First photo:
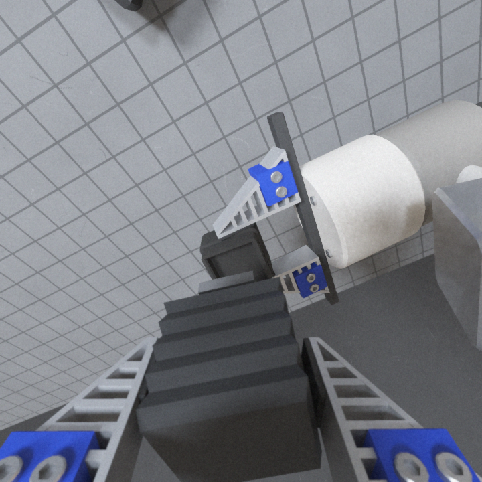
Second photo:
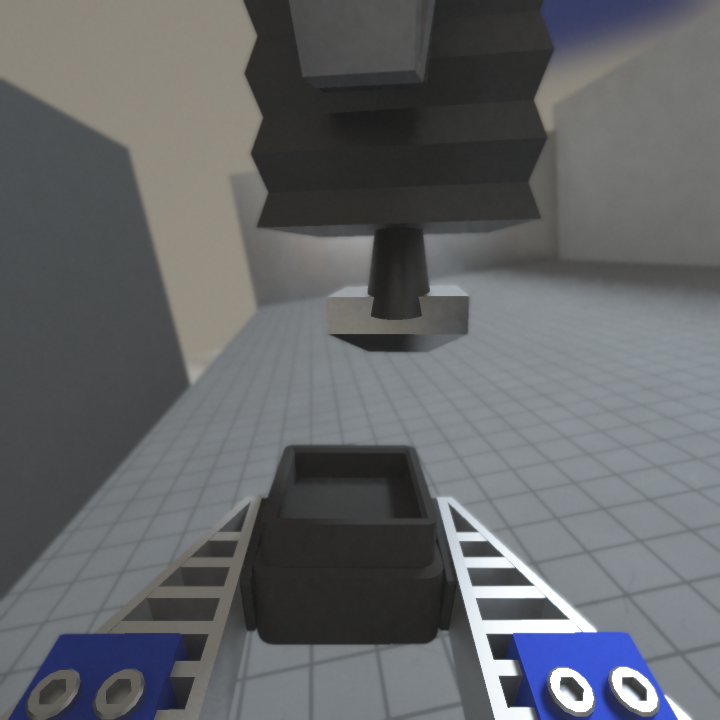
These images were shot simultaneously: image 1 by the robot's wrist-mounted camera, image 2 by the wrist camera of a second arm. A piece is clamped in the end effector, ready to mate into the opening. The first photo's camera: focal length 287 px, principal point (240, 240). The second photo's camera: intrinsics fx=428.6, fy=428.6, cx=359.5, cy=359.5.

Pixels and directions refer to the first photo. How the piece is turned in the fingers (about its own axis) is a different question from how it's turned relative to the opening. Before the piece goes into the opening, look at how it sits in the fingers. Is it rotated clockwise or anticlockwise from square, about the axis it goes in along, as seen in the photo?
It's rotated anticlockwise from square.

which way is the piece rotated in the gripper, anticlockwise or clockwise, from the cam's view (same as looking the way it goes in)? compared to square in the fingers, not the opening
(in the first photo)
anticlockwise

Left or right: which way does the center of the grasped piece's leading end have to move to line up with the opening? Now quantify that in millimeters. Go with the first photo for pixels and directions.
3 mm right

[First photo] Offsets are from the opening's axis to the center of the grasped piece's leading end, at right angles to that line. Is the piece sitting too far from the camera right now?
No

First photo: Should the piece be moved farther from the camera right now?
Yes

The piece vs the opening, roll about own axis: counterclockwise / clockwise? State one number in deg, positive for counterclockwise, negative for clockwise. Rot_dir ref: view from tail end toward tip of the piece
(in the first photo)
-8

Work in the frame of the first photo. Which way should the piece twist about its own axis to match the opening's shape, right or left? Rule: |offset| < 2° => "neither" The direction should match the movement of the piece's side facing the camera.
Left

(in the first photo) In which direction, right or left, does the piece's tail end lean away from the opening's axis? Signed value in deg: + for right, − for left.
0

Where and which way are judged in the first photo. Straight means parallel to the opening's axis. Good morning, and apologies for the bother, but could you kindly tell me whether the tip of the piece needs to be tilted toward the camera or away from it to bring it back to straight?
Away
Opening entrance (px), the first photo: (238, 270)
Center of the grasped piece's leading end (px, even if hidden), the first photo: (232, 290)
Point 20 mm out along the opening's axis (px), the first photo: (239, 294)
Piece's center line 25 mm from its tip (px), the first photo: (234, 336)
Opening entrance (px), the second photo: (349, 477)
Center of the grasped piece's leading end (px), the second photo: (398, 346)
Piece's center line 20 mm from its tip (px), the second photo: (398, 232)
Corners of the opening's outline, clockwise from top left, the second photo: (294, 449), (405, 449), (423, 515), (275, 515)
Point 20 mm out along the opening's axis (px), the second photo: (350, 381)
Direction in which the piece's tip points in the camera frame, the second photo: [0.02, 0.97, 0.24]
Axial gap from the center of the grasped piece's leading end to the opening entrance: 27 mm
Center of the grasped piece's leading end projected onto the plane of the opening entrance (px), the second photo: (393, 477)
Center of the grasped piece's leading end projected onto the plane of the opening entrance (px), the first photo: (231, 257)

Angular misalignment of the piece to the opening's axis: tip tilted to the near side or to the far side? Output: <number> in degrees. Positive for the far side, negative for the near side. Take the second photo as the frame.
0
